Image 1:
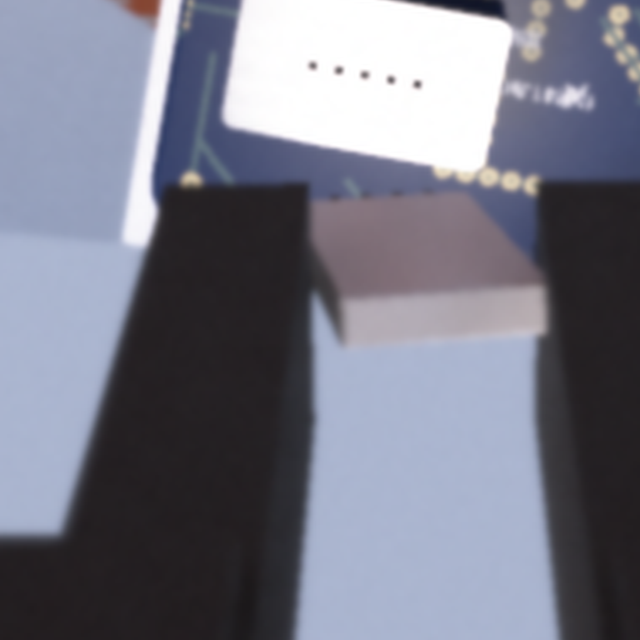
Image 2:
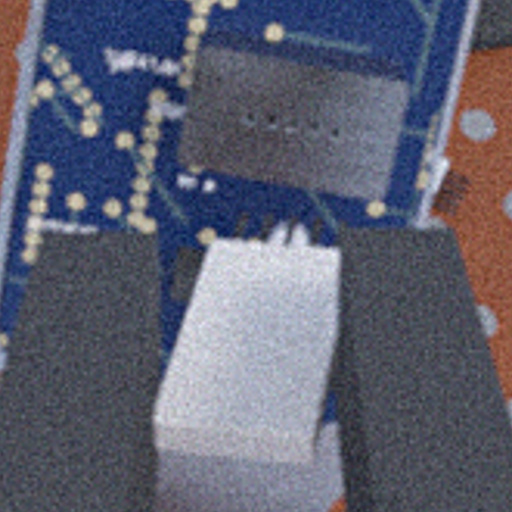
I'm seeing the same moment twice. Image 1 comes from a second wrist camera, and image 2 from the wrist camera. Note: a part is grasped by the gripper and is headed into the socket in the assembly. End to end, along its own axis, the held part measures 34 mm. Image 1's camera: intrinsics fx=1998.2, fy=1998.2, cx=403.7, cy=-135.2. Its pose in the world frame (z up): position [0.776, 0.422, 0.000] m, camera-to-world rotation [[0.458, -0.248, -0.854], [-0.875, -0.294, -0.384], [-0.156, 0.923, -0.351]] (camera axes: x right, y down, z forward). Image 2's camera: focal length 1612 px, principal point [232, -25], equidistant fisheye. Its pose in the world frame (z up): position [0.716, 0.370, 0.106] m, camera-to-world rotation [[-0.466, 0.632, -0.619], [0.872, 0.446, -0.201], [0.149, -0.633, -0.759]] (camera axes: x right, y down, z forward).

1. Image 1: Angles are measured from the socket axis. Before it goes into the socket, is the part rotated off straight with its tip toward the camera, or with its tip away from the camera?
It's rotated with its tip away from the camera.
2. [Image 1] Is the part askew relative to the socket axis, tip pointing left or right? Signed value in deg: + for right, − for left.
-10
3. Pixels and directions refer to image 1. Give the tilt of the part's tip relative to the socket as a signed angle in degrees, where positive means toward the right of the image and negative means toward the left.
-10°
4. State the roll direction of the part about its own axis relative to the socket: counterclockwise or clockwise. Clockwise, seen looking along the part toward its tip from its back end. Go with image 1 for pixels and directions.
Counterclockwise
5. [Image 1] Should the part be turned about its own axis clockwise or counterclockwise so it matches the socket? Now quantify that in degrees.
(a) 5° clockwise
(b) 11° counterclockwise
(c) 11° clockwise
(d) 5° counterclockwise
c
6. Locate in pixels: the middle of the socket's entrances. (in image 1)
[365, 75]
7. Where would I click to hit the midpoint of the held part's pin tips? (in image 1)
[365, 198]
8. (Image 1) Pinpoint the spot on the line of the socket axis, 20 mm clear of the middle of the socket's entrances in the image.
[359, 157]
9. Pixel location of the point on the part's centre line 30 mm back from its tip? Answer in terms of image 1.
[434, 297]
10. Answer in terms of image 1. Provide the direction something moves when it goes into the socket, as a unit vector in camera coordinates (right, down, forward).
[0.01, -0.25, 0.97]
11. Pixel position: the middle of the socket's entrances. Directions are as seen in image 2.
[292, 125]
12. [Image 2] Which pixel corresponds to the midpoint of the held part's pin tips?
[293, 218]
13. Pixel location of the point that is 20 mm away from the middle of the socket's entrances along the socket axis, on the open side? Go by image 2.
[298, 189]
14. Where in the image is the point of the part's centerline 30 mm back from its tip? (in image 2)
[241, 411]
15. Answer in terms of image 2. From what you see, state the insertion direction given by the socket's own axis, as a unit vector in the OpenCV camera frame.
[0.01, -0.25, 0.97]
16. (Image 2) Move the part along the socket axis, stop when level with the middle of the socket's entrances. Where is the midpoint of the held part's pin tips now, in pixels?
[286, 124]
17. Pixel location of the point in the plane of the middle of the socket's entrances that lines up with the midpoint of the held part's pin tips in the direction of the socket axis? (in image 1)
[372, 76]
